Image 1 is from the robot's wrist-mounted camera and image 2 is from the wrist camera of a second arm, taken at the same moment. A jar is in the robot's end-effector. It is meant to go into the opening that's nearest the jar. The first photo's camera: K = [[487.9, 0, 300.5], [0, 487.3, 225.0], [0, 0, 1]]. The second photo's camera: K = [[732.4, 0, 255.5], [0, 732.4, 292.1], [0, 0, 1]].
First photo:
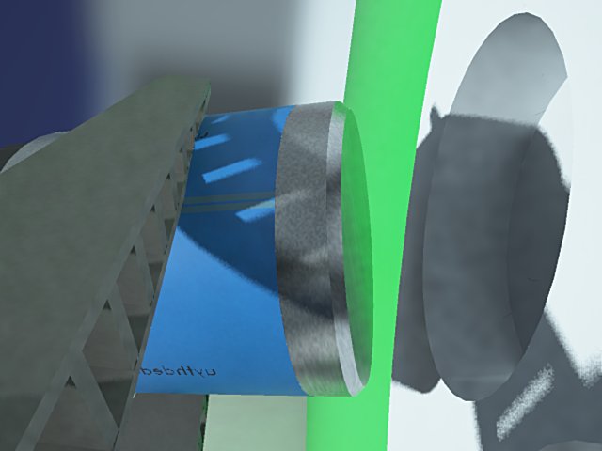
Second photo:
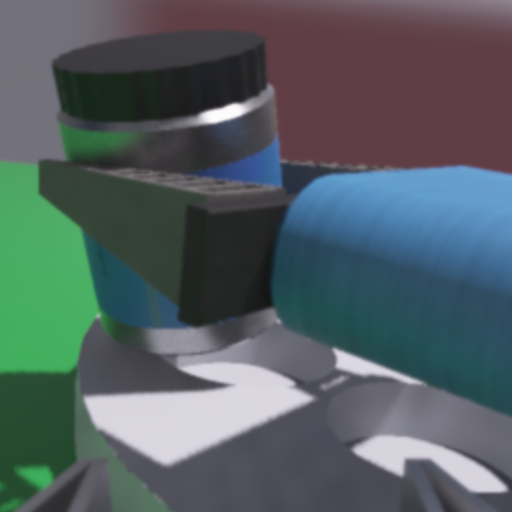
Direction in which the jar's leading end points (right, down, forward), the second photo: [0.09, 0.88, 0.47]
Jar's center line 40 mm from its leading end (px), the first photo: (186, 254)
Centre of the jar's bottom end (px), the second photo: (196, 307)
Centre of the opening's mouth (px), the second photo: (245, 347)
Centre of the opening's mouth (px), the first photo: (471, 209)
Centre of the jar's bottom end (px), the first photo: (361, 245)
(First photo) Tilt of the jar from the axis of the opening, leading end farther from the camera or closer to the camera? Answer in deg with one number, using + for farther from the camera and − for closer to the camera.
-12.0
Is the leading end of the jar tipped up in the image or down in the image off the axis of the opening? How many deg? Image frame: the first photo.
Up, 10.3°
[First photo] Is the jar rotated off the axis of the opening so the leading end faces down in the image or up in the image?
Up
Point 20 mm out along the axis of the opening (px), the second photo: (252, 291)
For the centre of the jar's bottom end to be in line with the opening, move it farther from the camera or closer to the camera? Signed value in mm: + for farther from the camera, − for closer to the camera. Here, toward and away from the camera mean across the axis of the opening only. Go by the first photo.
-18.3
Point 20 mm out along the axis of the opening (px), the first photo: (356, 195)
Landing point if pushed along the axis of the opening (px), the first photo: (436, 255)
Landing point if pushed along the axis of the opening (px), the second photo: (192, 353)
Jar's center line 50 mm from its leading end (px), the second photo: (174, 157)
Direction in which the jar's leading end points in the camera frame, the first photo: [0.97, -0.06, -0.22]
